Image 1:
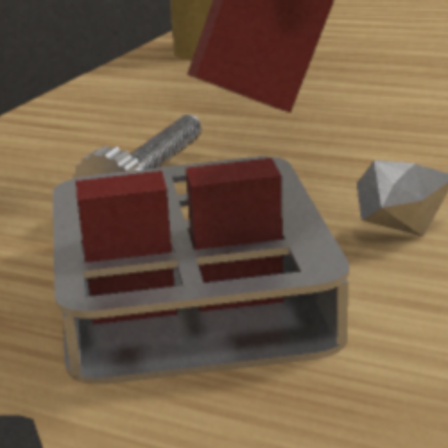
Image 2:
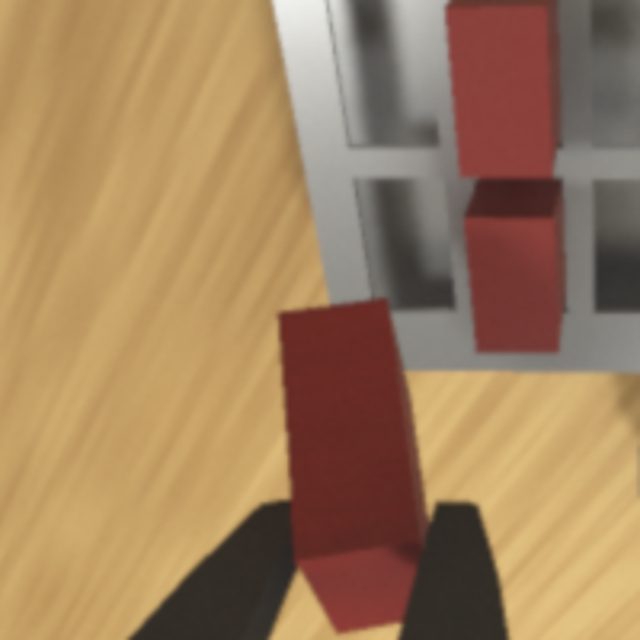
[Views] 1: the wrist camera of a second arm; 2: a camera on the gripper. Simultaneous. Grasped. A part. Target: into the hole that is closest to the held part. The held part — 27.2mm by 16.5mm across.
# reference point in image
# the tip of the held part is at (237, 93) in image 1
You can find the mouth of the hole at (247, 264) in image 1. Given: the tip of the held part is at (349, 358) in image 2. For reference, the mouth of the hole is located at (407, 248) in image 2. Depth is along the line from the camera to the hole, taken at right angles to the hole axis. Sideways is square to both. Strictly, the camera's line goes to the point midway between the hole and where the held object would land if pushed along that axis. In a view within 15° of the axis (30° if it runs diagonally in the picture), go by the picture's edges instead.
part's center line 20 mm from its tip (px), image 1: (265, 18)
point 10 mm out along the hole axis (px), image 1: (246, 233)
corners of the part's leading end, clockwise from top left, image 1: (186, 75), (195, 77), (290, 113), (276, 109)
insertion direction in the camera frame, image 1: [0.10, 0.83, 0.55]
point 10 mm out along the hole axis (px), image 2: (398, 267)
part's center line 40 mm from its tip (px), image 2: (373, 577)
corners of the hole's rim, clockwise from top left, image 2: (352, 178), (443, 178), (457, 312), (373, 312)
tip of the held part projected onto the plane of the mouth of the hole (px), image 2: (404, 243)
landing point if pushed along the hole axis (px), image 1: (244, 265)
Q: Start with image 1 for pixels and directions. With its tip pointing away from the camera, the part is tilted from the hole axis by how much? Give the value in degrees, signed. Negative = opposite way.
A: -17.6
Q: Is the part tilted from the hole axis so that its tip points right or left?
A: left
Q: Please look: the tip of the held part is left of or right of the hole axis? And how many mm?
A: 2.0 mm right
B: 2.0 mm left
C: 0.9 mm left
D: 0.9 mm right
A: C
